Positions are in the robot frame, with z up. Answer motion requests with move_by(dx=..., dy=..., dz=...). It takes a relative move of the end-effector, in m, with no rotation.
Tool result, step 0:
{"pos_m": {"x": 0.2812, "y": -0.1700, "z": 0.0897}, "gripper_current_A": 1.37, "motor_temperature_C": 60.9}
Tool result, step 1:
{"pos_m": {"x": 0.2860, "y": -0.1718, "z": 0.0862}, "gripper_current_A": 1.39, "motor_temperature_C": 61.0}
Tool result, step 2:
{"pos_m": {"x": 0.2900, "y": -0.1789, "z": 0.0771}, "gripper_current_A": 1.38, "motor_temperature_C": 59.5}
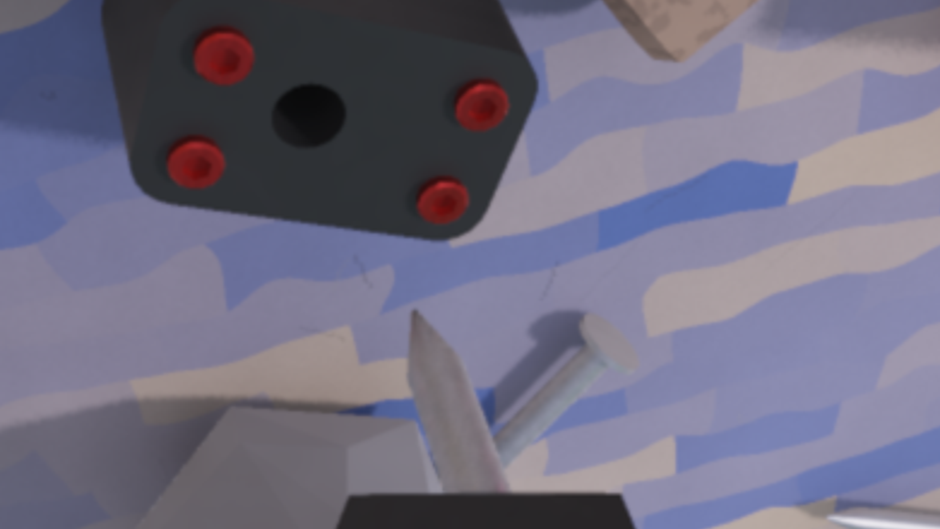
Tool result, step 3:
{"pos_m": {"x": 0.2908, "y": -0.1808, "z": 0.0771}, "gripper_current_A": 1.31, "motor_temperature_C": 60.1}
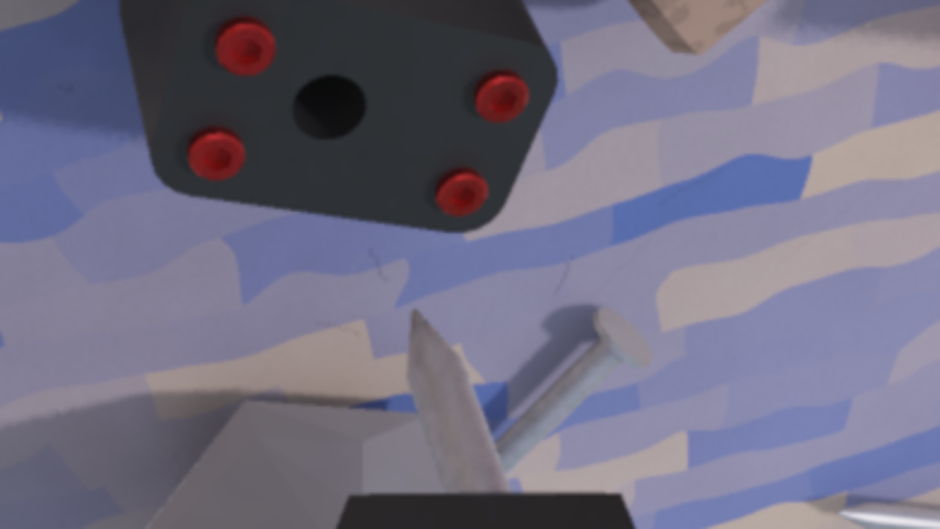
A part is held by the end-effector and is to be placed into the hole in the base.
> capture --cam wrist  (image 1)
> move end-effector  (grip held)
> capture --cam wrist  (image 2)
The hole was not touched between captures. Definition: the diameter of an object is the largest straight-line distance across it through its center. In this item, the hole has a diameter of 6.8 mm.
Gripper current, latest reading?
1.31 A
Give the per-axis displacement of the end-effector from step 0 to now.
{"x": 0.0096, "y": -0.0108, "z": -0.0126}
